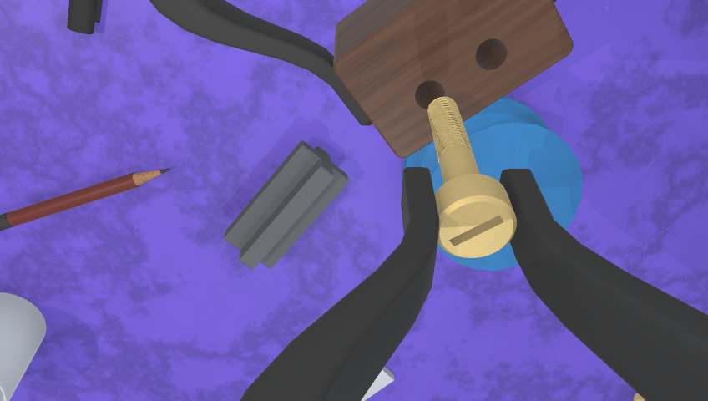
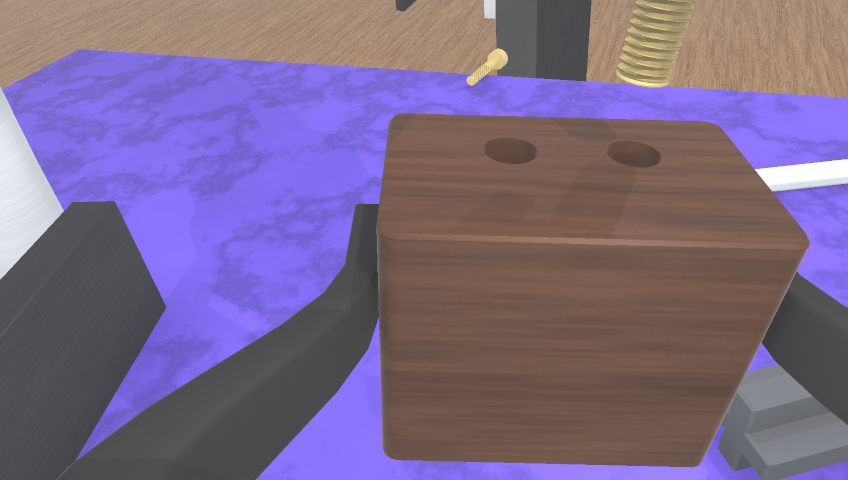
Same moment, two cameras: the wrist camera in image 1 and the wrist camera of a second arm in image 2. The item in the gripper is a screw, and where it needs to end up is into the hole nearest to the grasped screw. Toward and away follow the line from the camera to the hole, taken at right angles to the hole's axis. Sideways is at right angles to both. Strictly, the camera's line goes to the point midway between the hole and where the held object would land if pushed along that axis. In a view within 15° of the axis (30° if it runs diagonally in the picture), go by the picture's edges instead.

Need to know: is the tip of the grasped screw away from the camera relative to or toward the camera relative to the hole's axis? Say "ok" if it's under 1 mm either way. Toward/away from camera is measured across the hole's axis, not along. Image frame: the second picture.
ok

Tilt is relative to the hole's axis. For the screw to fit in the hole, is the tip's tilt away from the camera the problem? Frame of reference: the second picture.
No

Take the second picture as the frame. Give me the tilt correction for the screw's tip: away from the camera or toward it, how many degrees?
Away from the camera, 6°

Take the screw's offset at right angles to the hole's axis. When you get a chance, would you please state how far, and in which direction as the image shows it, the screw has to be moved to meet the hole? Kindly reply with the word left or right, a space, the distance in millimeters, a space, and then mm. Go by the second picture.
right 1.5 mm

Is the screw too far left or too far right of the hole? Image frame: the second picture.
left

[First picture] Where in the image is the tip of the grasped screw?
(442, 109)

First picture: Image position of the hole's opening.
(429, 95)

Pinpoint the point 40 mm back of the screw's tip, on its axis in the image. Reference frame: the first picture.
(467, 200)

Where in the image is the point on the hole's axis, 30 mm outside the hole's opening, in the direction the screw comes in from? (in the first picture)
(448, 137)

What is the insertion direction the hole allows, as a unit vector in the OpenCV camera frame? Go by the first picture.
[-0.02, -0.50, 0.86]

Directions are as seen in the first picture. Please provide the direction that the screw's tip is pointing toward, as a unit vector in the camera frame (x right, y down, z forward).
[0.01, -0.59, 0.80]

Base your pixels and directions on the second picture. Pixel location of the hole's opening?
(633, 153)

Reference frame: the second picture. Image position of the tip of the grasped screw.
(641, 79)

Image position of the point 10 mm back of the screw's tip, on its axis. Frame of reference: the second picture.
(663, 9)

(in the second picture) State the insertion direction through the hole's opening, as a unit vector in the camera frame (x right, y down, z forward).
[-0.02, 0.80, 0.60]

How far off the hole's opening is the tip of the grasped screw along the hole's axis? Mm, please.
12.0 mm

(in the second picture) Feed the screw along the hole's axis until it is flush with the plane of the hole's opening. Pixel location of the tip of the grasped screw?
(624, 151)

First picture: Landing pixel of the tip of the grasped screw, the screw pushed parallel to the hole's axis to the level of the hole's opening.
(435, 94)
